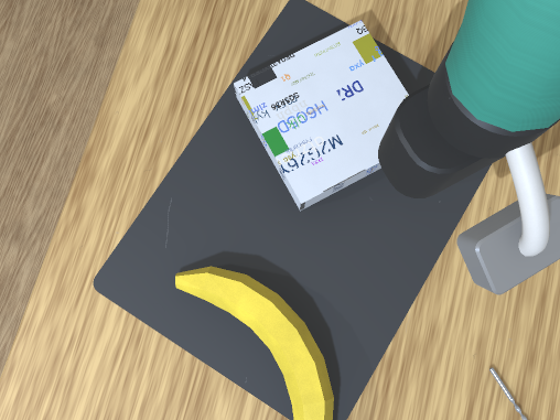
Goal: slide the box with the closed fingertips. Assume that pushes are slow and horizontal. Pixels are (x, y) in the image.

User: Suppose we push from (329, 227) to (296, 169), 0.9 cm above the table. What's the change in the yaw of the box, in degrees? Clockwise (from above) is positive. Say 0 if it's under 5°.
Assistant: 18
